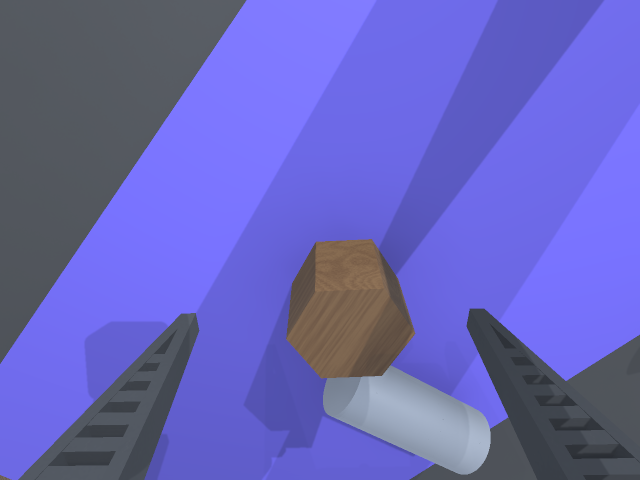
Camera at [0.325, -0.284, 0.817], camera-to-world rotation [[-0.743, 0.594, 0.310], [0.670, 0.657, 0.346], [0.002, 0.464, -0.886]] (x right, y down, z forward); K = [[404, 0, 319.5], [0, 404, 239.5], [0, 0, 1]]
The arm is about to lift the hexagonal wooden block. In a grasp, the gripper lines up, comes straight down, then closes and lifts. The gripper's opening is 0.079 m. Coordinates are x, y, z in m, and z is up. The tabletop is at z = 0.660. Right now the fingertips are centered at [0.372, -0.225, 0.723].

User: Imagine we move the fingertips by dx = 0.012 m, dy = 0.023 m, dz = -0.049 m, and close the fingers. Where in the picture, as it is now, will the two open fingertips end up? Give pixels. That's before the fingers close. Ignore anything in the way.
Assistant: [252, 294] and [436, 291]

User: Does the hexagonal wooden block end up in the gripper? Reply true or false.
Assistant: true
